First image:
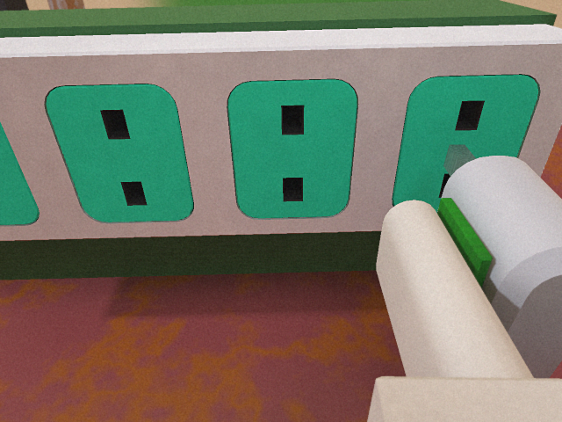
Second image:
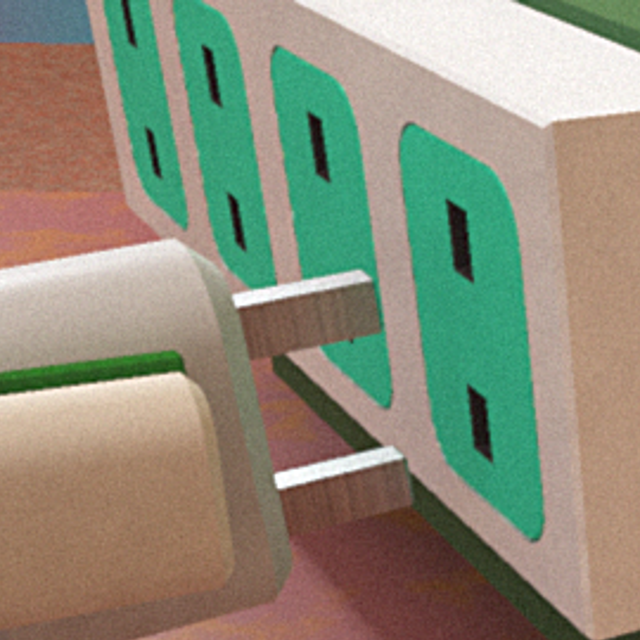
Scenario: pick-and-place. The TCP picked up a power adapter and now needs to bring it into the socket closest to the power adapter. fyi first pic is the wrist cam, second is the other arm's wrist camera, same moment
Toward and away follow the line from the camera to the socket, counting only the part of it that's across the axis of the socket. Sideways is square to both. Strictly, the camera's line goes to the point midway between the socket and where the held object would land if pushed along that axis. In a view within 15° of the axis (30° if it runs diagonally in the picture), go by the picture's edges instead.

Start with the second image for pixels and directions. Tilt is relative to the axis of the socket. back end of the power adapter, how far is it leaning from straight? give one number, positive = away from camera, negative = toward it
+1.7°

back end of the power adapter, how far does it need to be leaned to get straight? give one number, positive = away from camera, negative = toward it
-1.7°

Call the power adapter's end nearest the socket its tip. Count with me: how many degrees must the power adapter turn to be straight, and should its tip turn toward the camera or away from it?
1.7 degrees, away from the camera.

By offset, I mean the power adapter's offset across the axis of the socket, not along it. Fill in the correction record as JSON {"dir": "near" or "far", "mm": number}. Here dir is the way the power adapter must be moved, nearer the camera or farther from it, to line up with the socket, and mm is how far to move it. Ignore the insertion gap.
{"dir": "near", "mm": 8.4}

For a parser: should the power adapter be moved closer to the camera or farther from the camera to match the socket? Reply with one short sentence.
It should be moved closer to the camera.

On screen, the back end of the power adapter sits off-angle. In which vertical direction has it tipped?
Down

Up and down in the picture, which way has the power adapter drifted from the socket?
Down
